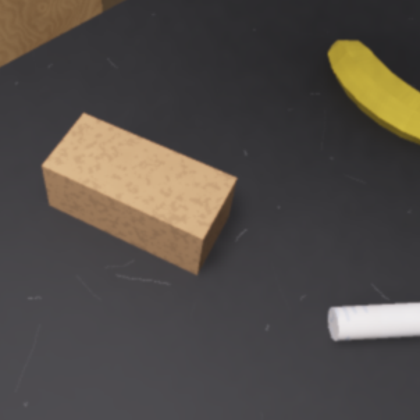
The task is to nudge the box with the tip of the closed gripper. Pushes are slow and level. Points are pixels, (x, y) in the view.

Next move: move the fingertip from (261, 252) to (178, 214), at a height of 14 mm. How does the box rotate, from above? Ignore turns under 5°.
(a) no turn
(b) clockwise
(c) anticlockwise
a
